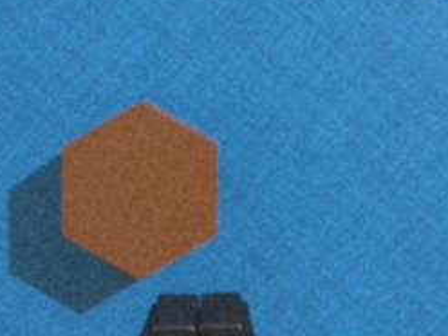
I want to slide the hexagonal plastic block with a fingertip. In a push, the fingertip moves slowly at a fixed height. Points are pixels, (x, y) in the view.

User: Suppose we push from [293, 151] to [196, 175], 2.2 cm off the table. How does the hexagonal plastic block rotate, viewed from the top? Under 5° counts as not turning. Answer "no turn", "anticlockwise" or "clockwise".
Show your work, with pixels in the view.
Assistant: In the view, it goes mostly left.
The center of mass is at [143, 185].
The push's line passes through the center of mass.
Pushing left, through the center of mass, slides it with almost no turn.
Answer: no turn
